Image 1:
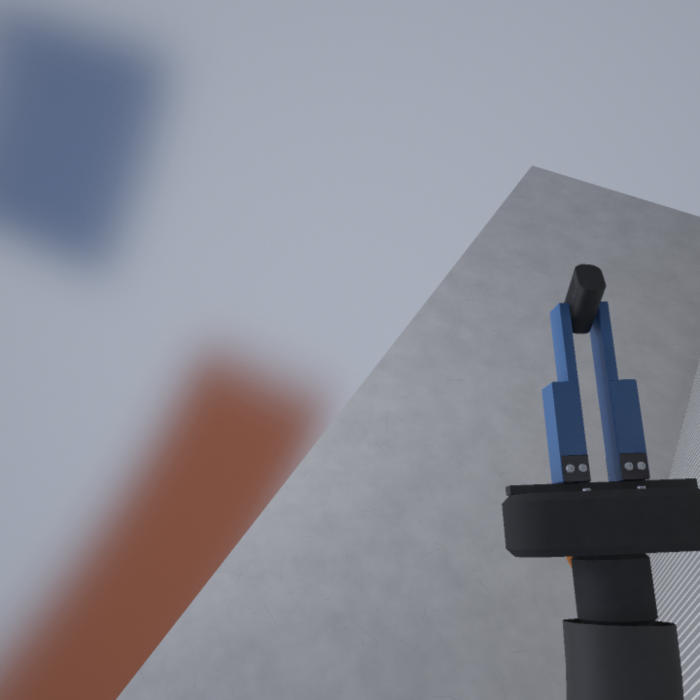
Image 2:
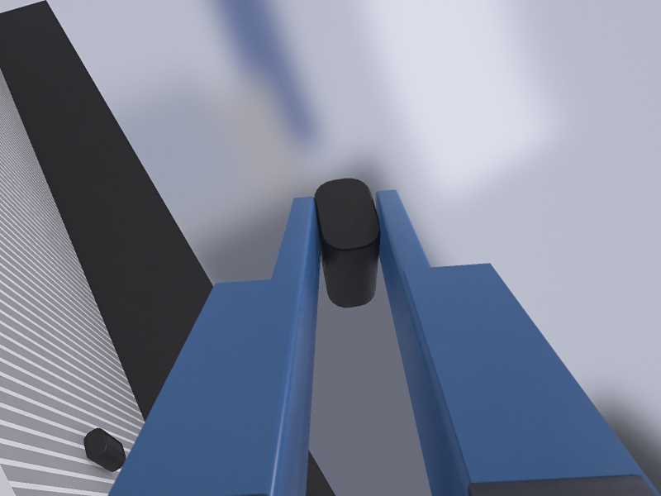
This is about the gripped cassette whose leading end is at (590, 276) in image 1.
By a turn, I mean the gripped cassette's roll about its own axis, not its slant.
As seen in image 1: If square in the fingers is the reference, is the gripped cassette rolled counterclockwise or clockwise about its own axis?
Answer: Clockwise
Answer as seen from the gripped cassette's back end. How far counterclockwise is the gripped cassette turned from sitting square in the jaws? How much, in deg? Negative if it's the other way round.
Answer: 7
